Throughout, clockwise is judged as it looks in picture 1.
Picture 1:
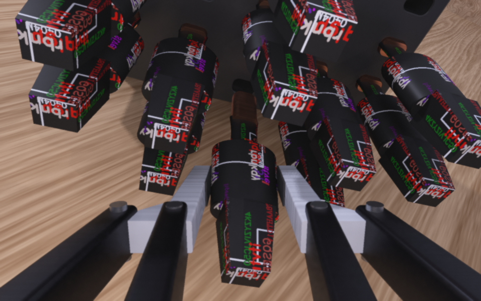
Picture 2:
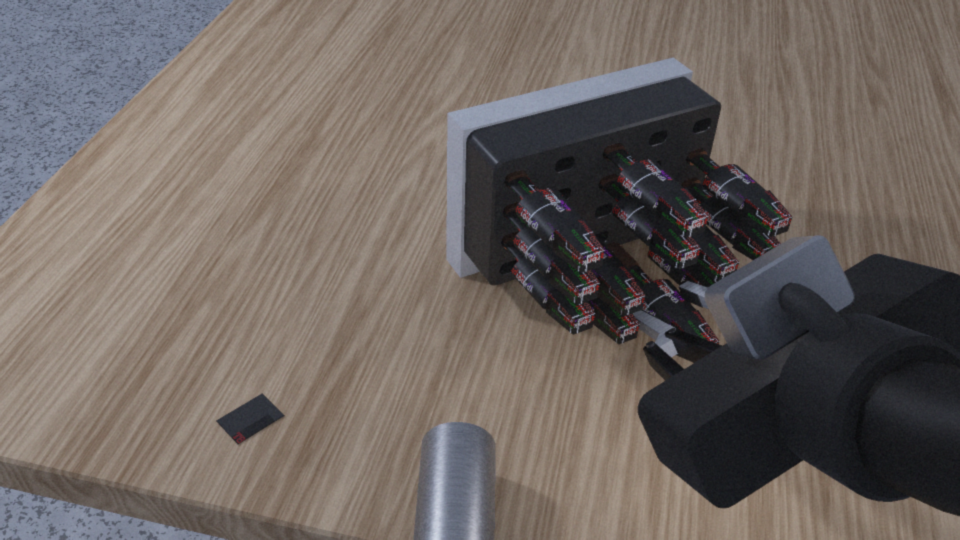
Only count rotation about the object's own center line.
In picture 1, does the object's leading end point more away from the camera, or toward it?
Away
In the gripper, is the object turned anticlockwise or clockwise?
Clockwise
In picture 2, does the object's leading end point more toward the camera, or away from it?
Away
